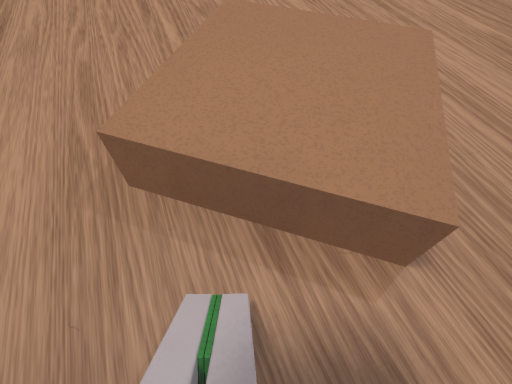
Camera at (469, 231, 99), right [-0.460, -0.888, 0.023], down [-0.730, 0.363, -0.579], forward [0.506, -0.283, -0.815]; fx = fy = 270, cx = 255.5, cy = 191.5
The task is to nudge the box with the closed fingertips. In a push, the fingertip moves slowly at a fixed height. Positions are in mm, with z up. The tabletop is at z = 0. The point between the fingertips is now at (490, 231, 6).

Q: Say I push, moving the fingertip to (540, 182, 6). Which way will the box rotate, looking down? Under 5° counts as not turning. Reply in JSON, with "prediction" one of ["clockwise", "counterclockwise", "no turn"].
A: {"prediction": "no turn"}
